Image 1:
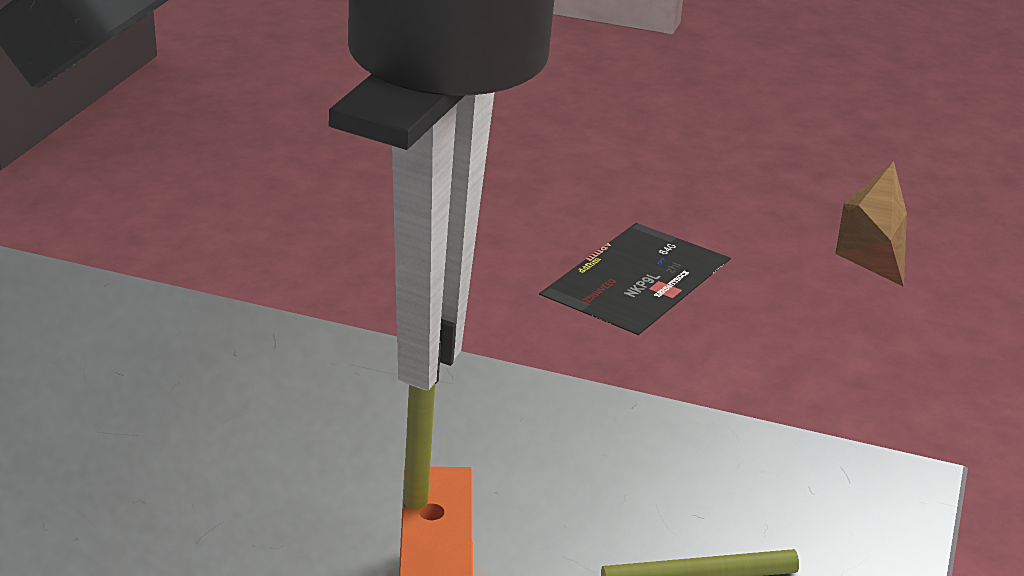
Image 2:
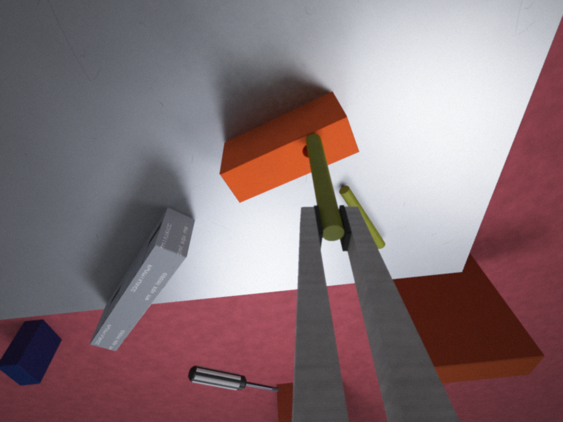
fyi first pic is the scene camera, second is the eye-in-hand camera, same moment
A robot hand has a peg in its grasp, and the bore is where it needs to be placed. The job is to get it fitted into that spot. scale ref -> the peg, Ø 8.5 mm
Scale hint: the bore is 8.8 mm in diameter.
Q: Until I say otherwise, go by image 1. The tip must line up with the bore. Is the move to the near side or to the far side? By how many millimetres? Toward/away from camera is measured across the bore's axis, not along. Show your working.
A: Image 1: tip at (415, 500), bore at (431, 511)
Image 2: tip at (313, 140), bore at (310, 150)
Let g be the gap along the axis, d the offset away from image 1's camera, and s the offset to the right in image 1
s ≈ -5.5 mm
In image 1 it looks 3.7 mm out along the axis: 0.77 g + 0.64 d = 3.7
In image 2 it looks 3.3 mm across the axis (right is positive): 0.99 d + 0.14 s = 3.3
Solving: g = 1.4 mm, d = 4.1 mm
=> Near side, 4.1 mm

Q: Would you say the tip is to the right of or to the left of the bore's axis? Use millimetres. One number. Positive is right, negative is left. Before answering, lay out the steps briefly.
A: Tip at (415, 500), bore at (431, 511)
Gap along the axis ≈ 1.4 mm
Pushed straight in, it lands at (415, 503)
Its miss has a component of 16.1 px left
Scale that way ≈ 2.96 px/mm
Offset = 16.1 / 2.96 = 5.4 mm
=> -5.4

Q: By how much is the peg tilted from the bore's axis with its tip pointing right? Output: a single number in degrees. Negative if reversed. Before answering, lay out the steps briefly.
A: Tip at (415, 500)
30 mm back along its center line: (419, 433)
If it were straight, that would be at (416, 429)
The difference has a component of 2.9 px right
At about 3.04 px/mm, that's 2.9 / 3.04 = 1.0 mm
Its tail end leans asin(1.0 / 30) = 2° that way, so its tip points left
=> -2

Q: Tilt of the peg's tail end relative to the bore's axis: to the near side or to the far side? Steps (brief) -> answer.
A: If it were straight, the peg would be seen about 50° from end-on
It's seen about 47° from end-on
Its tail end leans 50 - 47 = 3° to the near side, so its tip points to the far side
=> Near side
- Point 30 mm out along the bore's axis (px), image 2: (318, 179)
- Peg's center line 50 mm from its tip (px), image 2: (325, 198)
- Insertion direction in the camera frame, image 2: [-0.06, -0.62, 0.78]
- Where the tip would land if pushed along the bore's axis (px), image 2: (313, 139)

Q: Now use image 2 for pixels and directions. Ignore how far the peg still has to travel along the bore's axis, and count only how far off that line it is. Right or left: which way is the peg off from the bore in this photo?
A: It's off to the right.

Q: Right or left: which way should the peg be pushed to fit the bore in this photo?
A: It should be pushed to the left.
